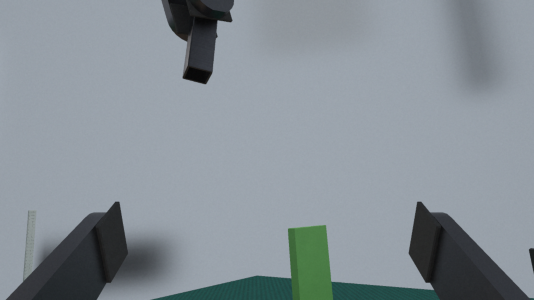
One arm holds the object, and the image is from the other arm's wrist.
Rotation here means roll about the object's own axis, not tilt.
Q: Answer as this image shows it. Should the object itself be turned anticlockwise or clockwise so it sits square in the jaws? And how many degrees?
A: 12.3 deg clockwise
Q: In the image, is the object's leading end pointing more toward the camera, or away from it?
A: Toward
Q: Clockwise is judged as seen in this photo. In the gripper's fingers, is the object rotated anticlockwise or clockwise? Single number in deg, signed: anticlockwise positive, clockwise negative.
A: +12.3
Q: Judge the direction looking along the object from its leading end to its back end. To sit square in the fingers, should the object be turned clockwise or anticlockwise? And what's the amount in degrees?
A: 12.3 deg clockwise
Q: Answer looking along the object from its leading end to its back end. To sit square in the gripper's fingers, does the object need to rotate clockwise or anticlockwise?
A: Clockwise
